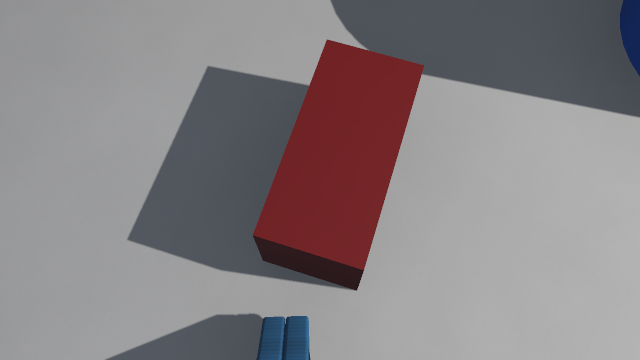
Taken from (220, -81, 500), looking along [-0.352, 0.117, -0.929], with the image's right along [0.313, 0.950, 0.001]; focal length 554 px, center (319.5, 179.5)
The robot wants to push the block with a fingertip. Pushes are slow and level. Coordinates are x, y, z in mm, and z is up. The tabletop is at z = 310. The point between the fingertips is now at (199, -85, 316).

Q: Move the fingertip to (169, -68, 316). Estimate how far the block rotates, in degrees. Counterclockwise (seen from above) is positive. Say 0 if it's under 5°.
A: 0
